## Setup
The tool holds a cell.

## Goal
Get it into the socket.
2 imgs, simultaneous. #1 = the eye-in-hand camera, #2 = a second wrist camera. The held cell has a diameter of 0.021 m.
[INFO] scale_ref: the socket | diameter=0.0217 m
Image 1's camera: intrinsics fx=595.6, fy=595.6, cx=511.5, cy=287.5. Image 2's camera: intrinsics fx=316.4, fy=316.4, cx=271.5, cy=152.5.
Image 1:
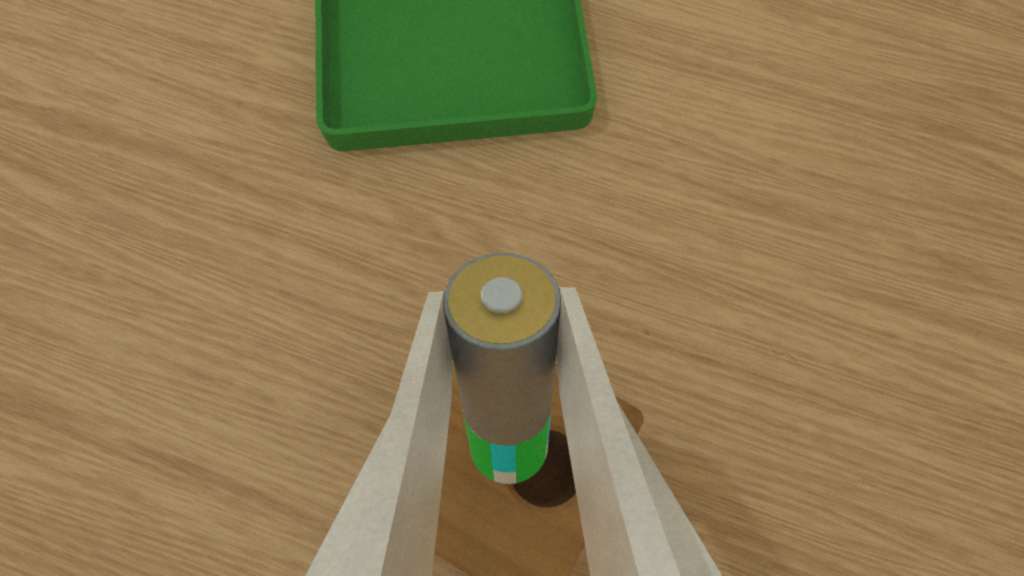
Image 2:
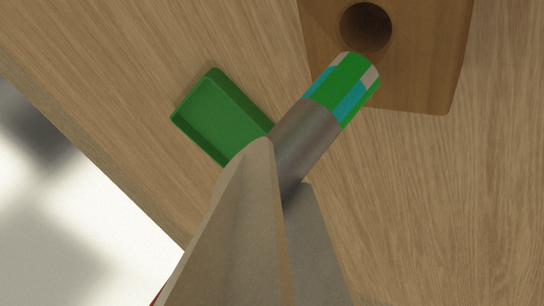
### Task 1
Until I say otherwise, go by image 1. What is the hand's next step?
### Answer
Swing the cell's back end 18° down in the image, pivoting on its tip. Move the cell 10.7 mm right and 5.5 mm down in the image. Then push it straight in.
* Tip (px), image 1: x=509, y=445
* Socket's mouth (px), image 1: x=546, y=467
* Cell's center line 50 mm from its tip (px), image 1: x=504, y=353
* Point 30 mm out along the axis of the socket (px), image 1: x=553, y=465
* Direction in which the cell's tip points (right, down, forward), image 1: [0.01, 0.59, 0.81]
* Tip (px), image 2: x=357, y=72
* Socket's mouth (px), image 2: x=363, y=30
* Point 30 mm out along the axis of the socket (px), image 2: x=336, y=72
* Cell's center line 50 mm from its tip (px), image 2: x=281, y=161
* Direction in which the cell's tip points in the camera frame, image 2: [0.64, -0.73, 0.26]
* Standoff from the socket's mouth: 11.1 mm
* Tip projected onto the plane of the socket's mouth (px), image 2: x=365, y=57
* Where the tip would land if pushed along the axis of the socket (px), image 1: x=509, y=447
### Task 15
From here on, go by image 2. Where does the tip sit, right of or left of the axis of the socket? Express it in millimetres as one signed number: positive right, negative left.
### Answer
6.8
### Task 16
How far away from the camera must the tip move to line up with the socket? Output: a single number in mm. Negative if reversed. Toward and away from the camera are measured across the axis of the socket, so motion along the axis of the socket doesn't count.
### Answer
-10.0
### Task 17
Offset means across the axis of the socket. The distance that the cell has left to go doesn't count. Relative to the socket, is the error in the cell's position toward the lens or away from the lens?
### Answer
Away from the lens
